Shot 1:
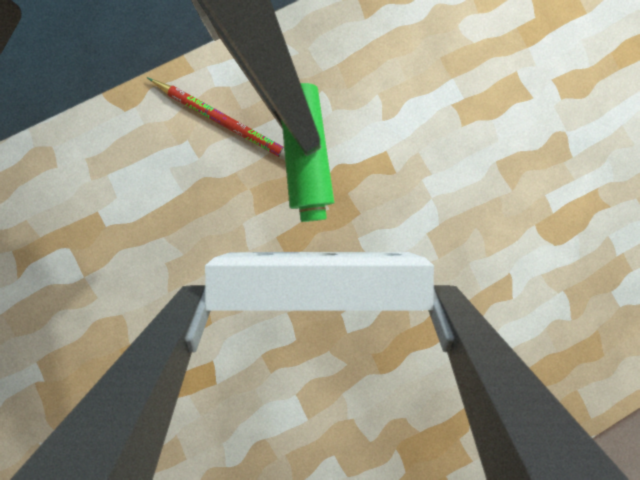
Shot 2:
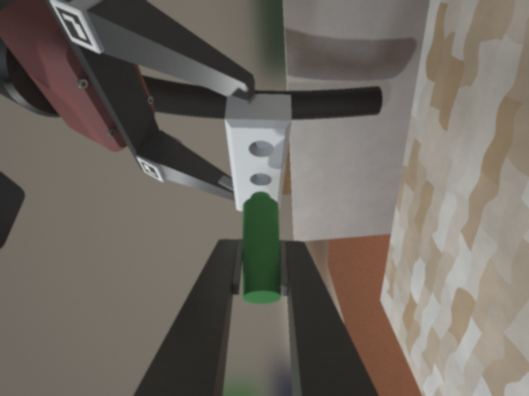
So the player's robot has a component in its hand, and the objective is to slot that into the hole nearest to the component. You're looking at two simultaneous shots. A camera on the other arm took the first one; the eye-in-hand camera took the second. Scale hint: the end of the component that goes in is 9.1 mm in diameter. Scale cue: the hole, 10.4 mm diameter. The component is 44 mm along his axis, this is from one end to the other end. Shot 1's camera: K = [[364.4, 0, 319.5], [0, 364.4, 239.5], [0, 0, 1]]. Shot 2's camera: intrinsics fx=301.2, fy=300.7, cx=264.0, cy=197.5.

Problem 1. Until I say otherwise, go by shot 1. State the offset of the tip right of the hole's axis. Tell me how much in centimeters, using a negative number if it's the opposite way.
-0.31
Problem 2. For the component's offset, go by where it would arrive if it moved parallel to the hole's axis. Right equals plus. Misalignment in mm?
-3.1 mm
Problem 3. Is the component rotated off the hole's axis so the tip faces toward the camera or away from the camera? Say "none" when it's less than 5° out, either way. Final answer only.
none
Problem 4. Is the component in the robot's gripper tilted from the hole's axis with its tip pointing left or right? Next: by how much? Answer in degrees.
right, 7°
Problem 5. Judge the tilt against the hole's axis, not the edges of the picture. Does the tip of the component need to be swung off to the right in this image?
No.
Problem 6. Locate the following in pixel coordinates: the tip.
[313, 220]
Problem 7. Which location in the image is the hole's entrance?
[322, 254]
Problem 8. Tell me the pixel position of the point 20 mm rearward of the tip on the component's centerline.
[306, 162]
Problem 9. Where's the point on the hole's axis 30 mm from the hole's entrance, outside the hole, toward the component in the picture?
[322, 165]
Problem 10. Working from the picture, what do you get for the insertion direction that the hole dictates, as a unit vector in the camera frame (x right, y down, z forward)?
[0.00, 1.00, 0.05]
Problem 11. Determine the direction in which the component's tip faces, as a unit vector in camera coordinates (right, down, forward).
[0.12, 0.99, 0.01]
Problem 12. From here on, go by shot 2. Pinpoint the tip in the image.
[260, 197]
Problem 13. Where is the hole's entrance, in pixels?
[260, 179]
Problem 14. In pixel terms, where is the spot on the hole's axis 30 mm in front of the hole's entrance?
[259, 239]
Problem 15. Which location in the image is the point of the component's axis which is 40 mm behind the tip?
[261, 286]
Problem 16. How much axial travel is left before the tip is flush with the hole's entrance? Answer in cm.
1.15 cm
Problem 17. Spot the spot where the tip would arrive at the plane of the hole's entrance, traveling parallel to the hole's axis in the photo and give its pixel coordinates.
[261, 175]
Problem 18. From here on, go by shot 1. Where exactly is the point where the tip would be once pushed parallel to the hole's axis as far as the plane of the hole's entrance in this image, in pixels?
[313, 254]
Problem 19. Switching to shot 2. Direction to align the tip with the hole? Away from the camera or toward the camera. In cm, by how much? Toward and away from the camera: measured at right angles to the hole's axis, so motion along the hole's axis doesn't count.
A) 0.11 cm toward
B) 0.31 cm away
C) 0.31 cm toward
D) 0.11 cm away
B
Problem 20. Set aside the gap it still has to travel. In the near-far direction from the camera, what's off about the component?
It's too near the camera.
